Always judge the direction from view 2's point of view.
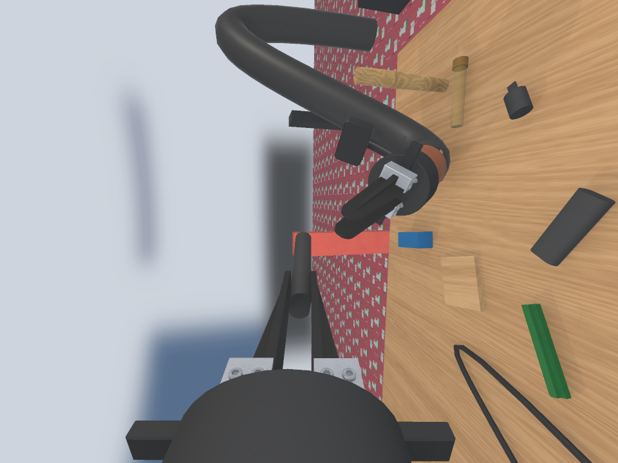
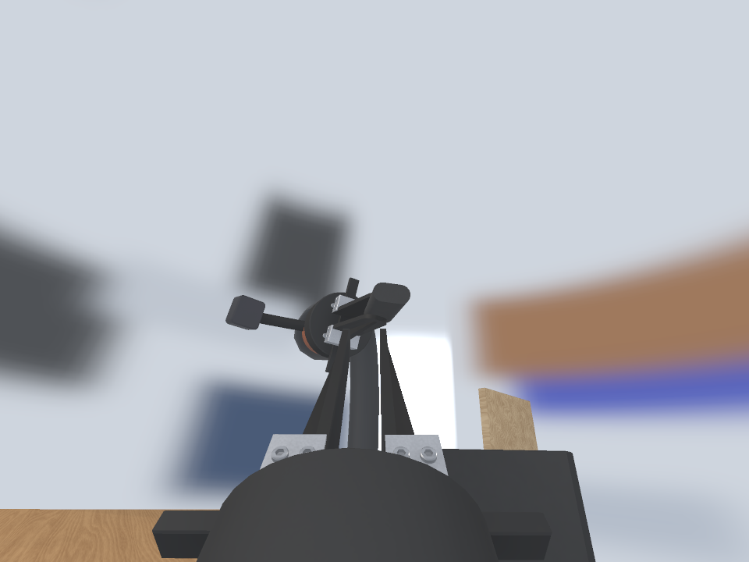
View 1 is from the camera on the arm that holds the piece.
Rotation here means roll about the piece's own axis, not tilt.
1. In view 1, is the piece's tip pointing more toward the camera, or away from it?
away
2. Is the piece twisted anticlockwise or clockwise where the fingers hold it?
anticlockwise
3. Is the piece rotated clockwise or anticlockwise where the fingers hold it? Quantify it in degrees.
6° anticlockwise
